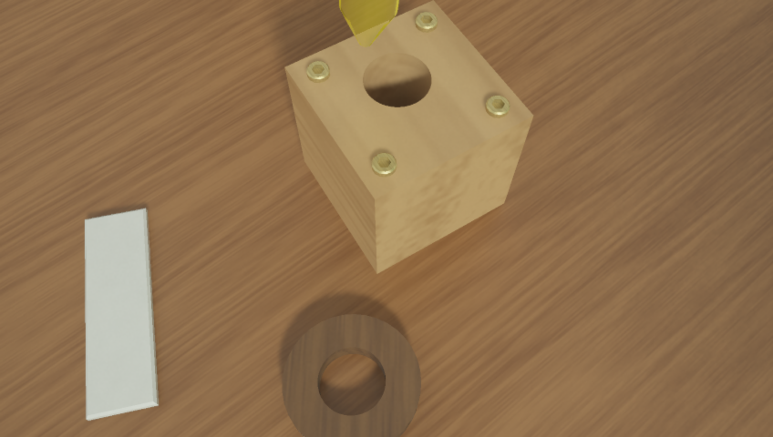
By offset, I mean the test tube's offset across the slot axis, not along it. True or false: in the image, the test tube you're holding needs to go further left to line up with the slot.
False
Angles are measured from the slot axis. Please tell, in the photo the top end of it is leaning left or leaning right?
right
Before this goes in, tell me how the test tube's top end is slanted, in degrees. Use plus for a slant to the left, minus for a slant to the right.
-5.4°
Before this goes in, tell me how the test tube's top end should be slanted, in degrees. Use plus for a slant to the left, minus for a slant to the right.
+5.4°
